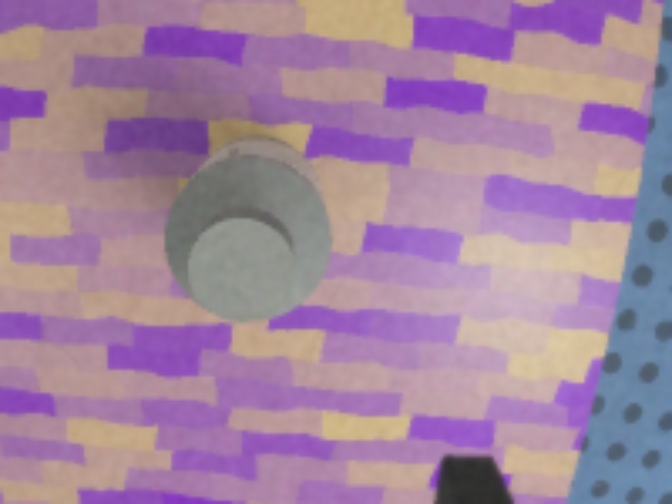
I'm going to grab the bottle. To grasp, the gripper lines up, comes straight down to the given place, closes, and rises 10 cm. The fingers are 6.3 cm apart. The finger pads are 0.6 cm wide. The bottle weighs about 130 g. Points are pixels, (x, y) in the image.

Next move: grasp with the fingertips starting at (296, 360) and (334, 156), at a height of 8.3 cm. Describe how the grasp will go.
It slips out as the fingers close.
